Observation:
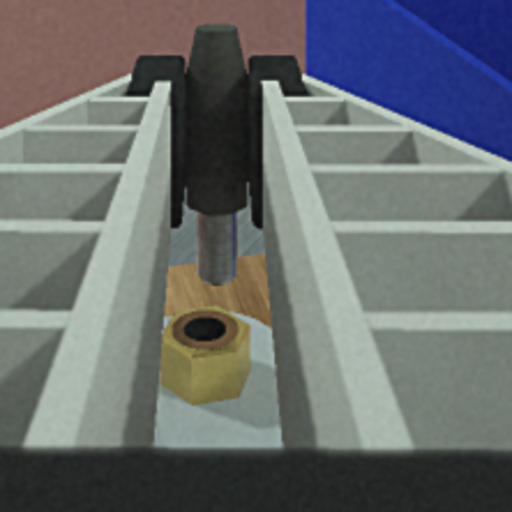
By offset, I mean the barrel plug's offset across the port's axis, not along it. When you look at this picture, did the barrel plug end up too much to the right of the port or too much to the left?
right

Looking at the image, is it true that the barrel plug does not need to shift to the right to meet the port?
Yes

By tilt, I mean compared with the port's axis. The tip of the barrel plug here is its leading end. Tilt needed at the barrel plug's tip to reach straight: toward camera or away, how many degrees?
Away, 8°

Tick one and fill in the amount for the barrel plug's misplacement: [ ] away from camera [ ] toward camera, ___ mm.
Away from camera, 3.4 mm

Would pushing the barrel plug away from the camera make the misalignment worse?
Yes
